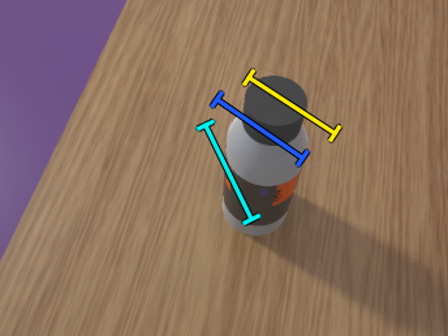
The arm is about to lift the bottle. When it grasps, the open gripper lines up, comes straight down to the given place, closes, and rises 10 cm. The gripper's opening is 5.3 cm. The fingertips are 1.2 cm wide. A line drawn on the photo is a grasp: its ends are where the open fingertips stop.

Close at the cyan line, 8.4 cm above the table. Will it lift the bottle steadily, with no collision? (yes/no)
no
